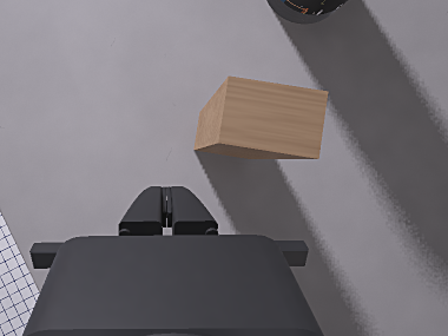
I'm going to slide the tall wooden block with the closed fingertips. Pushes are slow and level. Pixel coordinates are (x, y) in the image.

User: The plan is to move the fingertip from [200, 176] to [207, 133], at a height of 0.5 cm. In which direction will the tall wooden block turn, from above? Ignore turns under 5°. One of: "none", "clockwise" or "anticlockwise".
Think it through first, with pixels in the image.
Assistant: In the image, it goes mostly up.
The center of mass is at [242, 129]. Projected to the push's height, it's at [225, 135].
The push's line passes left of the center of mass.
Pushing up, left of the center of mass, turns it clockwise.
Answer: clockwise
